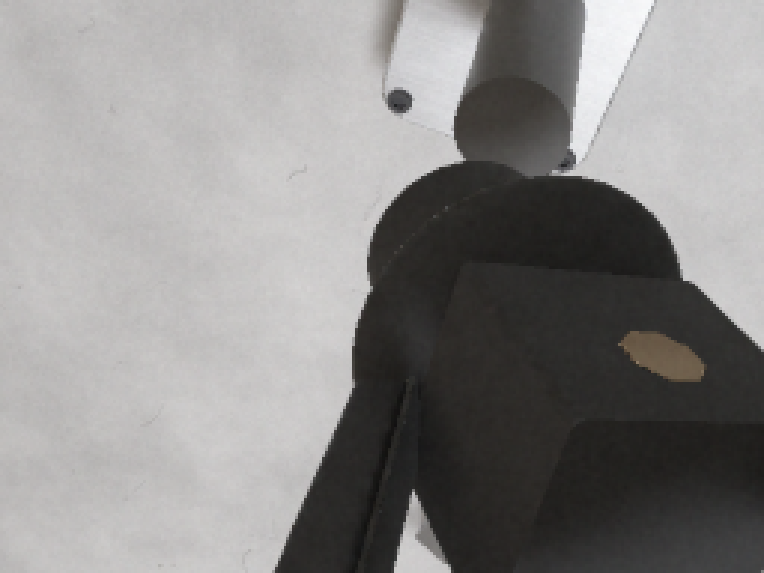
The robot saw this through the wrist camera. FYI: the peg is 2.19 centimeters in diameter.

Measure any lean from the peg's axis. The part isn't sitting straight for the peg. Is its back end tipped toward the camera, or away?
Toward

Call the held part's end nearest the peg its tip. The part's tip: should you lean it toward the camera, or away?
toward

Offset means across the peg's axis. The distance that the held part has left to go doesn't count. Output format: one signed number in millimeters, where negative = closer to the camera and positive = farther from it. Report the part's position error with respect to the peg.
-1.5

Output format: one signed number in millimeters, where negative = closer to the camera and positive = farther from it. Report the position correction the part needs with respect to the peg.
1.5

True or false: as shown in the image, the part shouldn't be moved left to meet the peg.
True

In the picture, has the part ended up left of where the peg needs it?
Yes

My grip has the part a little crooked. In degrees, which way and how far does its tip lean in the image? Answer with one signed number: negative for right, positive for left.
27°
